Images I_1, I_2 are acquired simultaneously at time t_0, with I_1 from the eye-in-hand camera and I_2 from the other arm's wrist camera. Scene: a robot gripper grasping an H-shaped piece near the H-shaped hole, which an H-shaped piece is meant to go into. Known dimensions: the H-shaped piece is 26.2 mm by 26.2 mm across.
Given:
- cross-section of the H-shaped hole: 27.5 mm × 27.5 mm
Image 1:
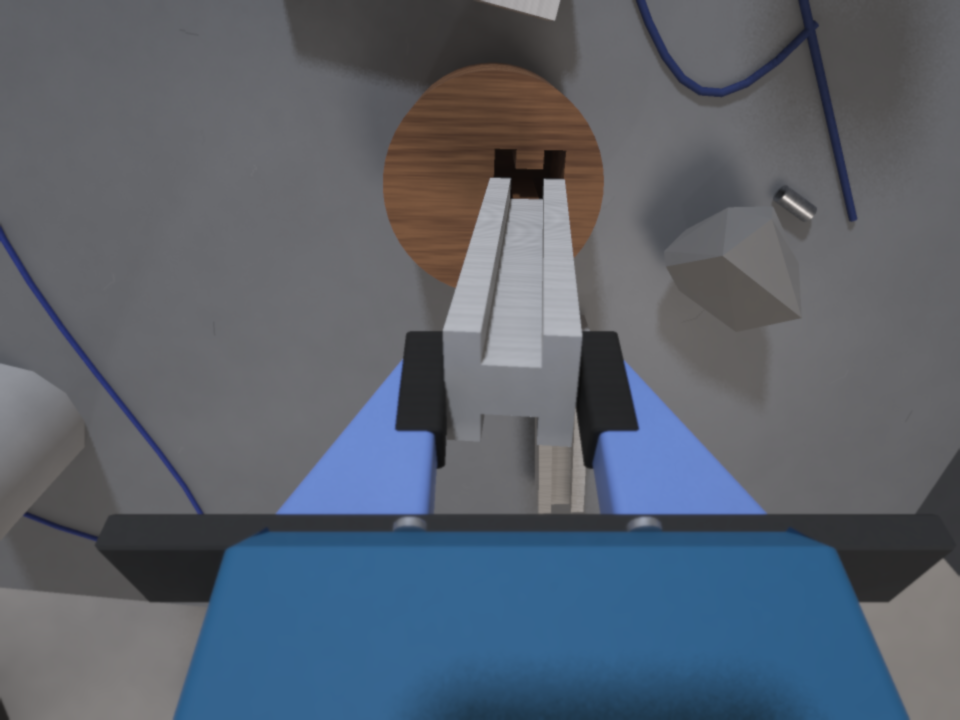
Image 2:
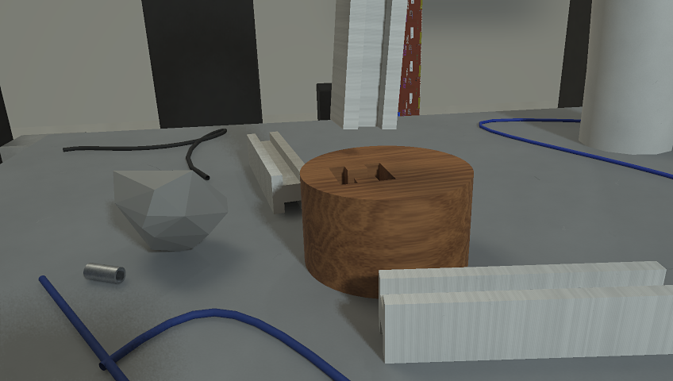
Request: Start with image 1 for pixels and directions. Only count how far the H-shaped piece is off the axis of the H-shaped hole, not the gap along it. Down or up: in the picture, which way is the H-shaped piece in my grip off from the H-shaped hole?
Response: down

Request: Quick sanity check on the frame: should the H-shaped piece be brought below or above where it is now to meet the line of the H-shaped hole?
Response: Above

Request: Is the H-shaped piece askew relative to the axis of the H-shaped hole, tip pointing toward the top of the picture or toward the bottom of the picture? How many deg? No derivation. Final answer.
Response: Up, 2°

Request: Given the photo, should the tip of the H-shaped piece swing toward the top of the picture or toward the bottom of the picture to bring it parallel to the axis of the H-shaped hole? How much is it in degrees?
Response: Down, 2°

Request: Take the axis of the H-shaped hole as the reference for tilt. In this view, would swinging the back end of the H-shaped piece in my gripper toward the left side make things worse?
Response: Yes
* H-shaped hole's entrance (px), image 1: (528, 185)
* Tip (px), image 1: (525, 215)
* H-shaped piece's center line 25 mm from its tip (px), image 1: (523, 238)
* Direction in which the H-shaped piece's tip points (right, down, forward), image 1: [0.09, -0.51, 0.85]
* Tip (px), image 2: (362, 124)
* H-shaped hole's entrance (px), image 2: (361, 173)
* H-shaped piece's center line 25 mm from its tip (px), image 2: (365, 72)
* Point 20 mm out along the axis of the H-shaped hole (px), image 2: (360, 134)
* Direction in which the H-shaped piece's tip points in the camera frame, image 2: [-0.05, 0.95, 0.30]
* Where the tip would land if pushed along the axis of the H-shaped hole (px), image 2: (362, 169)
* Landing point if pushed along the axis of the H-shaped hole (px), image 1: (521, 198)

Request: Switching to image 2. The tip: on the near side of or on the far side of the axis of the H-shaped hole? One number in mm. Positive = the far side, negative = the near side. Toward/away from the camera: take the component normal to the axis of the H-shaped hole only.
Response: +5

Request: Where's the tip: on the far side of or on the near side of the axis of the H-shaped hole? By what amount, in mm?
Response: Far side, 5 mm
